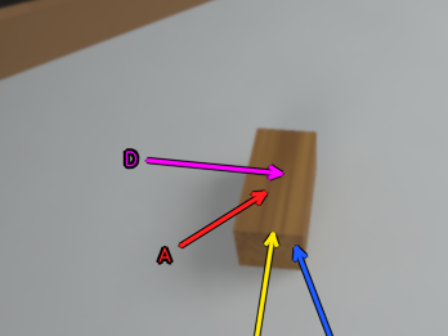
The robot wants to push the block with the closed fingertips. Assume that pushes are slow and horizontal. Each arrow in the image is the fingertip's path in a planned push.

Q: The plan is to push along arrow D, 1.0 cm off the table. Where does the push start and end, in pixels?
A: From (148, 160) to (280, 173)

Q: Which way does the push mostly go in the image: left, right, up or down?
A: right

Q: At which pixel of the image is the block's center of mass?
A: (279, 196)

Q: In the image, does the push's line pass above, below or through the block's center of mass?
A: Above it

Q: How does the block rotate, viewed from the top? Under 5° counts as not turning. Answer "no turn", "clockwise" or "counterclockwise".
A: clockwise
